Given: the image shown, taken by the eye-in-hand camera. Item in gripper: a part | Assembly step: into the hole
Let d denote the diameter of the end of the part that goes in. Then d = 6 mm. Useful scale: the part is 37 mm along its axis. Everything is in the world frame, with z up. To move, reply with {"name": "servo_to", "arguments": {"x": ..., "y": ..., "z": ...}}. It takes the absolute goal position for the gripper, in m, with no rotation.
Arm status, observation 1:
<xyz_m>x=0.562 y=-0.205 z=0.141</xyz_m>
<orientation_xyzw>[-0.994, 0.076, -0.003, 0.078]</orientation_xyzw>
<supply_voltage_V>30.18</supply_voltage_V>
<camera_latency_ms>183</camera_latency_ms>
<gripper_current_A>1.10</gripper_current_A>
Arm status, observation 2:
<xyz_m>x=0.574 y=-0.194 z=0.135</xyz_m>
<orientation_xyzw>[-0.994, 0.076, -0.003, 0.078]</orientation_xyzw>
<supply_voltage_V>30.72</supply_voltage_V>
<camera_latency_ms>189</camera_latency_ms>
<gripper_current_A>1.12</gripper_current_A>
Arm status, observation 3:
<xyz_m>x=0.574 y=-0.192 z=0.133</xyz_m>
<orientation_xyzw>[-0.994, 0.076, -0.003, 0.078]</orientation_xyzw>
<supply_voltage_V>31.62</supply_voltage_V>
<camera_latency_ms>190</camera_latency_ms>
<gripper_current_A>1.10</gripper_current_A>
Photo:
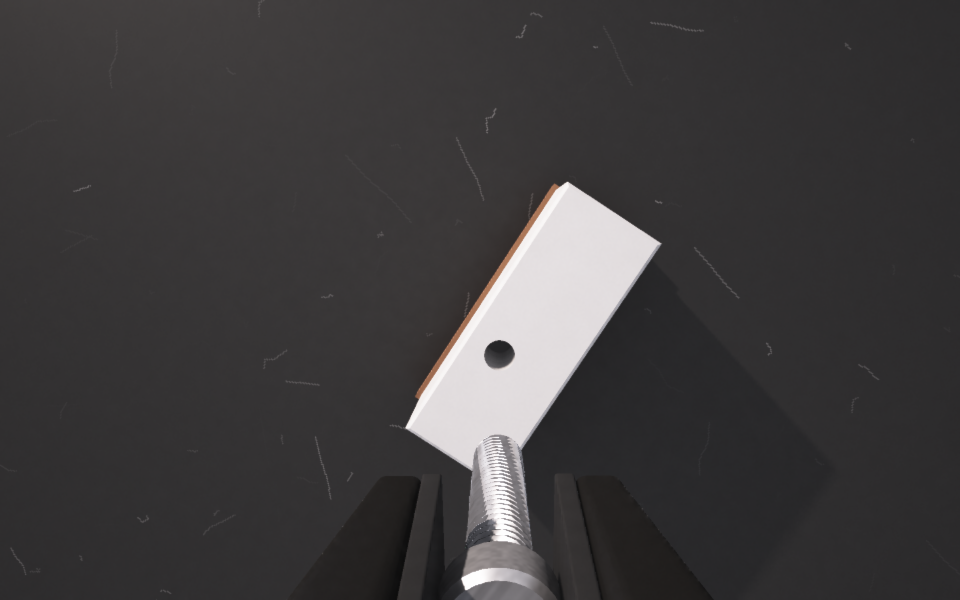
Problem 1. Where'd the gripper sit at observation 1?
x=0.562 y=-0.205 z=0.141
